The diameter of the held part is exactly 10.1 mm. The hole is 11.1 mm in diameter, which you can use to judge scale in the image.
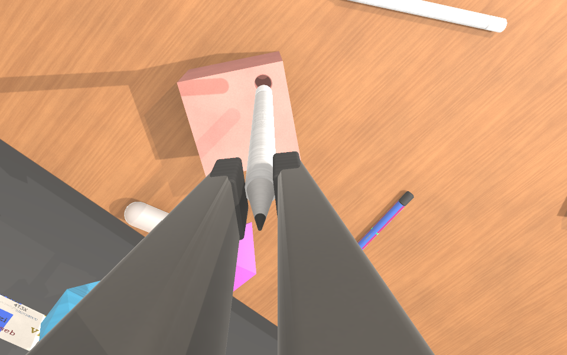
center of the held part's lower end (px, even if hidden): (263, 93)
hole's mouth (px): (262, 83)
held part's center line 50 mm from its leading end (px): (263, 117)
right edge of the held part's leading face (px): (270, 92)
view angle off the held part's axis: 13°
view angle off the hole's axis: 12°
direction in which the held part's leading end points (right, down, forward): [-0.04, -0.43, 0.90]
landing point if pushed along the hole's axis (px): (263, 83)
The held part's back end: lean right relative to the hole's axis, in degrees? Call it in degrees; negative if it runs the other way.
-1
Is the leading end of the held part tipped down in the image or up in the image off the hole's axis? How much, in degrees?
0°
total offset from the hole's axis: 0 mm
